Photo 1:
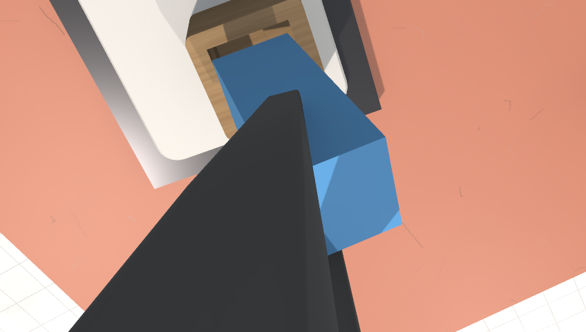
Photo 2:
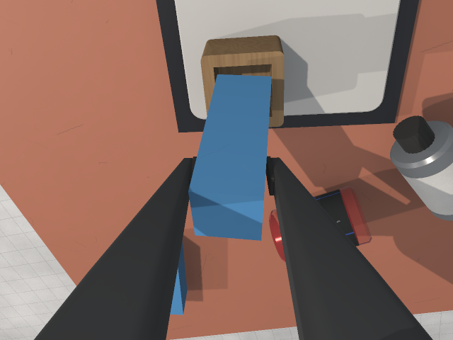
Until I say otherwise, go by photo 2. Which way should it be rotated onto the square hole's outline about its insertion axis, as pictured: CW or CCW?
CCW

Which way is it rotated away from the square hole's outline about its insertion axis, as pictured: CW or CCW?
CW

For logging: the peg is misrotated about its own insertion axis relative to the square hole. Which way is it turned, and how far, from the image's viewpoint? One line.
clockwise 4 degrees

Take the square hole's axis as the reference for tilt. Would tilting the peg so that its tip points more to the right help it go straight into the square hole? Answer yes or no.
no

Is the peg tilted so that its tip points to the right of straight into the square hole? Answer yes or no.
yes

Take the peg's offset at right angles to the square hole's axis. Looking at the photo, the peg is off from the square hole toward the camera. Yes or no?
Yes

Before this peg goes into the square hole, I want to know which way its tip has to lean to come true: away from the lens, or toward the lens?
Away from the lens

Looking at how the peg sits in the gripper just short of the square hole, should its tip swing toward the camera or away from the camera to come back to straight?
Its tip should swing 11° away from the camera.

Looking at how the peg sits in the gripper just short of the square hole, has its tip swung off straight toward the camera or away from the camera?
Its tip has swung 11° toward the camera.
